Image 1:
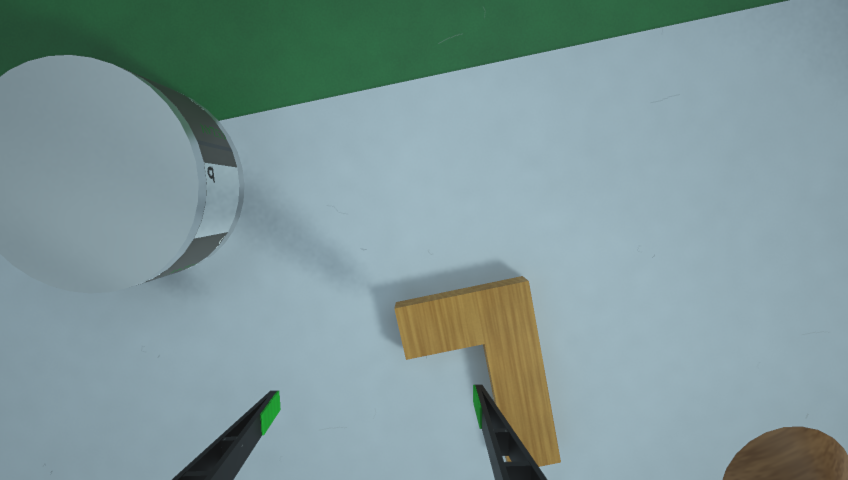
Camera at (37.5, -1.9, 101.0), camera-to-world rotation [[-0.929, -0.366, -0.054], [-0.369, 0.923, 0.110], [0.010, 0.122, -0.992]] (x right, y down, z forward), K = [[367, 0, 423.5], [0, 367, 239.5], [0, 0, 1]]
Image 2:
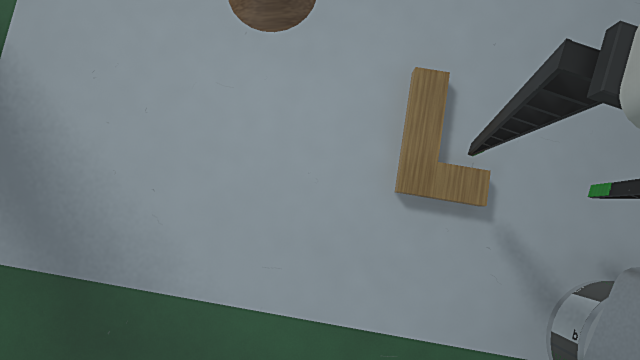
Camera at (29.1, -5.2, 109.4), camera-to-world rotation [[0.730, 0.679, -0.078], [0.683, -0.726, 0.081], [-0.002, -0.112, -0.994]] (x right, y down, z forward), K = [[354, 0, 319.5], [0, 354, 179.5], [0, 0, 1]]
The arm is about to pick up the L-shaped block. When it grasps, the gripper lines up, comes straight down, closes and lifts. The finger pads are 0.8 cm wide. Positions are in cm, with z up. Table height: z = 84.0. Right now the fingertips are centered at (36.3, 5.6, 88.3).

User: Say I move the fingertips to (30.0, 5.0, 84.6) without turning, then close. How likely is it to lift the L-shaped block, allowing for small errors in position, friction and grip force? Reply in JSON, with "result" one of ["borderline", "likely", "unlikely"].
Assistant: {"result": "likely"}

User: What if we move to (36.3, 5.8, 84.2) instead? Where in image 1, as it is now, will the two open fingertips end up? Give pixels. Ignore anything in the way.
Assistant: (311, 355) and (459, 351)

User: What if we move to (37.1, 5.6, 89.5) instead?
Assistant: (243, 410) and (455, 404)

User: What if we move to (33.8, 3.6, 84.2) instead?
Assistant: (376, 334) and (525, 329)

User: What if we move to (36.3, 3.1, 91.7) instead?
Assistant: (262, 389) and (527, 381)

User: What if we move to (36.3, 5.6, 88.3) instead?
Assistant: (279, 399) and (472, 394)

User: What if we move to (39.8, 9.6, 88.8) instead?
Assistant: (146, 472) and (343, 466)
